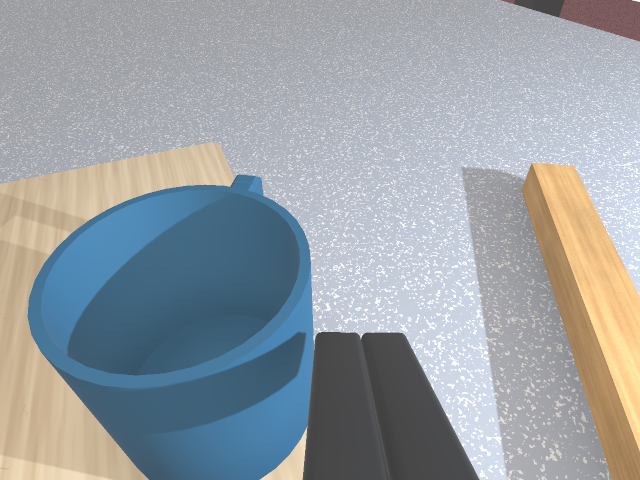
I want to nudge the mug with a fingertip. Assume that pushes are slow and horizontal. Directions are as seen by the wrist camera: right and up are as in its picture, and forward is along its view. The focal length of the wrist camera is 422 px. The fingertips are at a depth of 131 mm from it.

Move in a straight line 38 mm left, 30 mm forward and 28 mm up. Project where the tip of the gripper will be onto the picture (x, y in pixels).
(254, 260)

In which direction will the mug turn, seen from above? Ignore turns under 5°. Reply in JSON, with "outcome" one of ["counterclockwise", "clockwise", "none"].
{"outcome": "counterclockwise"}

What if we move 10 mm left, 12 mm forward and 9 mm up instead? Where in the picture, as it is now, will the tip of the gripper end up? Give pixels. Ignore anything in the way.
(326, 317)

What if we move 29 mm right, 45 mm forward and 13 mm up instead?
(419, 293)

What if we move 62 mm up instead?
(360, 152)
